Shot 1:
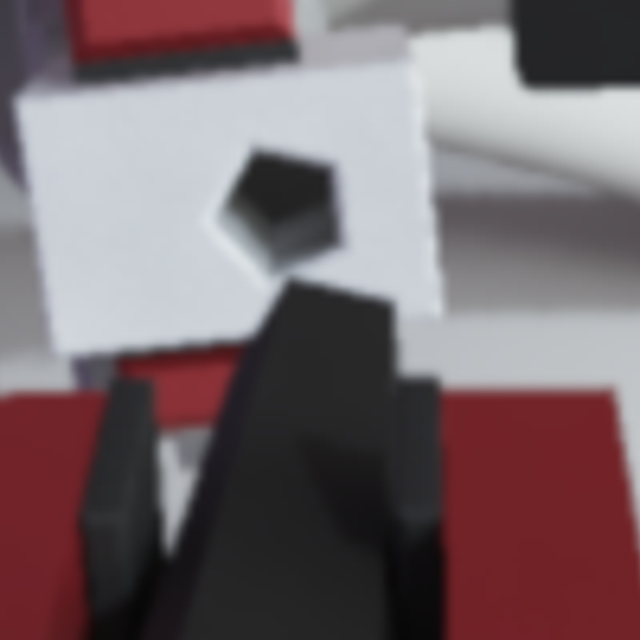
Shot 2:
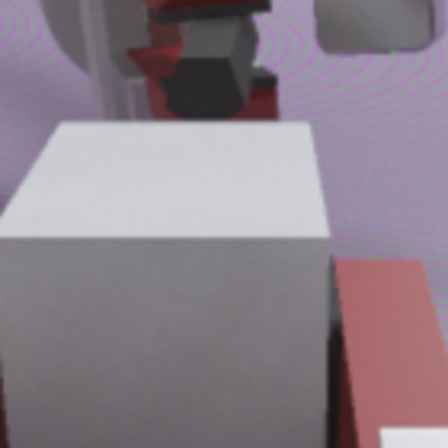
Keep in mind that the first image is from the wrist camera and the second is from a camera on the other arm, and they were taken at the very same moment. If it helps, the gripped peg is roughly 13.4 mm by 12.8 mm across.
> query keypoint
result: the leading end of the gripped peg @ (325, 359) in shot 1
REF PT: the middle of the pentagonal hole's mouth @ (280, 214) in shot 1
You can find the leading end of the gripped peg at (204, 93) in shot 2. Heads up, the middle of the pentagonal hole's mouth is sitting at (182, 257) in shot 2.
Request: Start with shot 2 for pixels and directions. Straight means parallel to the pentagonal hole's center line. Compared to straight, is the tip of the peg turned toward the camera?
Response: Yes
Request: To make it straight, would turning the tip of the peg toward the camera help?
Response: No
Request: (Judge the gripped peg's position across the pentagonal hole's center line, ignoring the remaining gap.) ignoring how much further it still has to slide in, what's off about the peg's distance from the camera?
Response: it's too close
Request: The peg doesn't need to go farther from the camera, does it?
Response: Yes, it does.
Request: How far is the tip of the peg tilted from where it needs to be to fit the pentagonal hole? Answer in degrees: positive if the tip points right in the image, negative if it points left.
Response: -2°
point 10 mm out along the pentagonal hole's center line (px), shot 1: (279, 231)
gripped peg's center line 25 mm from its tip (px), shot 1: (312, 434)
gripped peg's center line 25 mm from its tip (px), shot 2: (213, 70)
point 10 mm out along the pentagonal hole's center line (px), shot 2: (187, 230)
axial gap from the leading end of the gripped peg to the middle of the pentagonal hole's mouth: 67.9 mm
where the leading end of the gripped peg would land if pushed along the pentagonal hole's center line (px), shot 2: (181, 220)
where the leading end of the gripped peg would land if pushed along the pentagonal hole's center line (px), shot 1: (322, 209)
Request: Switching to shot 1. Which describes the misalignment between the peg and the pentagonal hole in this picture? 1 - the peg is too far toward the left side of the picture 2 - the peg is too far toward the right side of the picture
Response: 2
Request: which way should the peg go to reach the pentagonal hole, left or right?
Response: left
